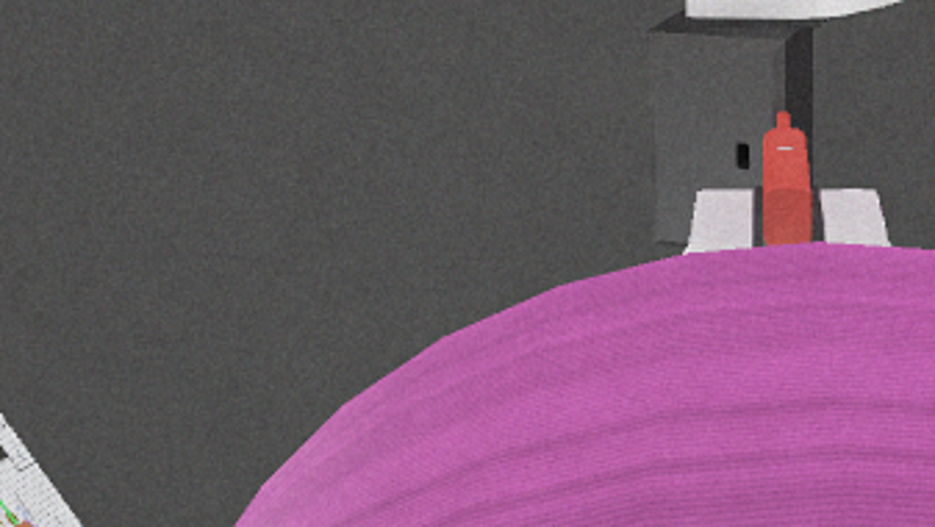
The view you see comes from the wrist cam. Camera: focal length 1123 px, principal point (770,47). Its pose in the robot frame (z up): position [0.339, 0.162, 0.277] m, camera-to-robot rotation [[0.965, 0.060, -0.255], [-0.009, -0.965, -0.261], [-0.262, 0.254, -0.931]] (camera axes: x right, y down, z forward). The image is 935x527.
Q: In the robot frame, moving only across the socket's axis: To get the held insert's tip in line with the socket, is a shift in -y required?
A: Yes
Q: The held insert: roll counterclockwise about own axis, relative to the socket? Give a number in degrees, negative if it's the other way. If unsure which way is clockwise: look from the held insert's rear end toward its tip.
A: 0
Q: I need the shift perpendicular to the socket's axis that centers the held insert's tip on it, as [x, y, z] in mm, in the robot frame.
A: [-7.1, -6.4, -0.2]
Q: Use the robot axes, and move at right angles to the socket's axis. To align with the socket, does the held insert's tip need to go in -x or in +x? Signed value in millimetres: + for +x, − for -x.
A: -7.1
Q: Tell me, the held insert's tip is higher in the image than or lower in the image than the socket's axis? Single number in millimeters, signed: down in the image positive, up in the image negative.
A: -6.5
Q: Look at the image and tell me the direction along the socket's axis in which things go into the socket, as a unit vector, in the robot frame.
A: [0.03, -0.01, -1.00]
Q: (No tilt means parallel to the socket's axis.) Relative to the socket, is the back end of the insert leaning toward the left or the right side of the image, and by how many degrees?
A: Toward the right side, 17 degrees
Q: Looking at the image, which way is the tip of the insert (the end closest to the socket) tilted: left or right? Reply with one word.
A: left
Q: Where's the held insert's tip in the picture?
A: (783,123)
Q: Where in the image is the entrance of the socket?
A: (742,156)
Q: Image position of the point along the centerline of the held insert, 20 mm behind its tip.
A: (785,168)
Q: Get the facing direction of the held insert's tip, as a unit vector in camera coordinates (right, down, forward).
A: [0.00, -0.25, 0.97]
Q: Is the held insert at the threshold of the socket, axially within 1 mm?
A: Yes
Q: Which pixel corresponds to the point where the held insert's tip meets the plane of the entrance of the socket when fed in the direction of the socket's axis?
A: (783,123)
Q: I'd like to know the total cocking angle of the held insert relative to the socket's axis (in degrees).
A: 17
